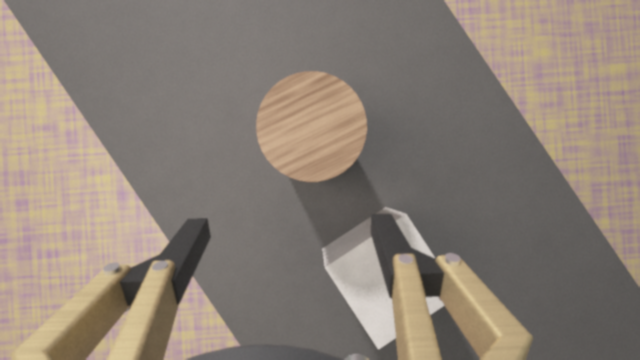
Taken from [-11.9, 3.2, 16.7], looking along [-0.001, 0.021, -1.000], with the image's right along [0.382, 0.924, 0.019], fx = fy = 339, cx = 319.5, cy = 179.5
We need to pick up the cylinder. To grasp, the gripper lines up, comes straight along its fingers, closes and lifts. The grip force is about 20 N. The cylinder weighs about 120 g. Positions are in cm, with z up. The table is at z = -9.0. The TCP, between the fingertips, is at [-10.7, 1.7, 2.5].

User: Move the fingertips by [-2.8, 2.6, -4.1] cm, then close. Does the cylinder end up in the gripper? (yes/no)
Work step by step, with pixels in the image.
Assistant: Open fingertips: [258, 150] and [382, 147]
Their height above the table: 7.4 cm
Way in: clear.
The fingers overlap it by 2.8 cm from their tips.
Width at the pads: 5.0 cm
Once gripped, the pads press on it about 10° from head-on.
Weight: about 120 g
Center of mass: [312, 139]
The pads can hold that.
Answer: yes
